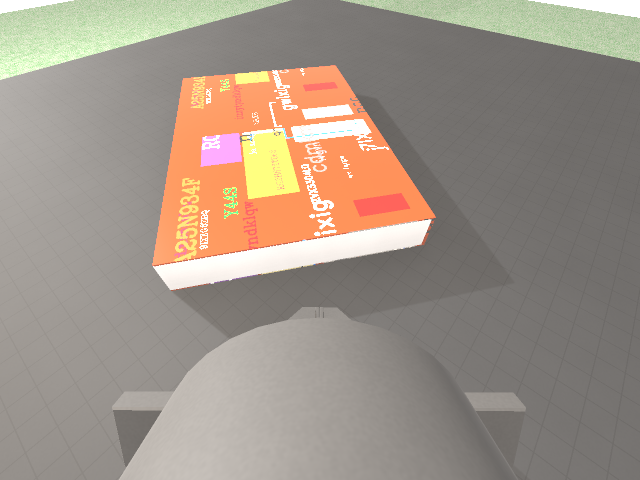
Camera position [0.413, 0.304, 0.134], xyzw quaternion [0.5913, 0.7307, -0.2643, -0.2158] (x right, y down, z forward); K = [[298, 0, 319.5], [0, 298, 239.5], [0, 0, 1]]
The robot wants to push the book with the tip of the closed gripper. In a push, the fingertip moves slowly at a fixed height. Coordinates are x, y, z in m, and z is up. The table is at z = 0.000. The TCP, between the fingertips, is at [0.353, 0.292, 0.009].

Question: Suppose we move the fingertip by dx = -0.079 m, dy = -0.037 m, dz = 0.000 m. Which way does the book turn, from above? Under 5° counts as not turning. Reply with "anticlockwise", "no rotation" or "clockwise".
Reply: no rotation

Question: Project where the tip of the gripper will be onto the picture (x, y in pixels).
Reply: [289, 190]

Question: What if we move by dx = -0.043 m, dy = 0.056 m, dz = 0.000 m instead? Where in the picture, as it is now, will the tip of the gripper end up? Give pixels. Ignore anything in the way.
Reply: [441, 260]

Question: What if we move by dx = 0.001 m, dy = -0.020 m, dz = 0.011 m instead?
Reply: [273, 296]

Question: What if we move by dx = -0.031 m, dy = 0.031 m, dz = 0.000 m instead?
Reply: [391, 269]

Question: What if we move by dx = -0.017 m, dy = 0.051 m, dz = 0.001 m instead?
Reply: [435, 300]

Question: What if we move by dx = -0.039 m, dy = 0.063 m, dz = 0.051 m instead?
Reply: [504, 191]
